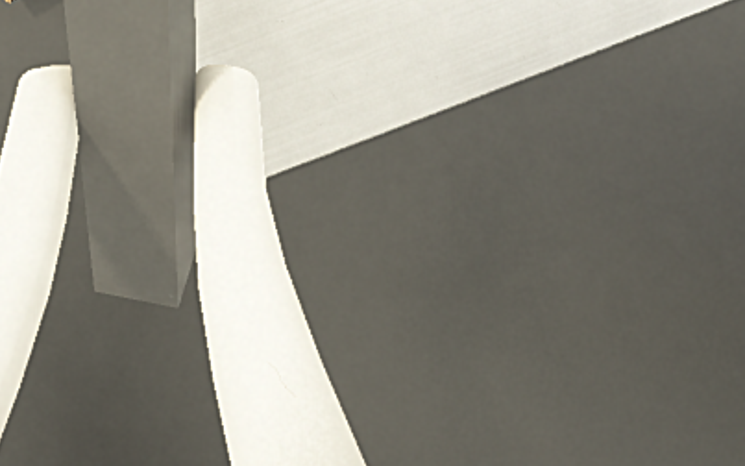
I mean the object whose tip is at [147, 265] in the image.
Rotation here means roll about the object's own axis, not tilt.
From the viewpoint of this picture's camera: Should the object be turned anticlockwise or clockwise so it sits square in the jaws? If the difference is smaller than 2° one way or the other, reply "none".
Anticlockwise
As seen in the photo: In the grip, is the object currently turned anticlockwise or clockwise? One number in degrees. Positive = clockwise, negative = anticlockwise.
+13
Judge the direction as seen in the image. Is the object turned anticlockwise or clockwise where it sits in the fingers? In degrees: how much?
13° clockwise
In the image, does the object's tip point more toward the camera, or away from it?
Away
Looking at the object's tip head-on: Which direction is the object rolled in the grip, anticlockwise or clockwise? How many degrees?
13° anticlockwise
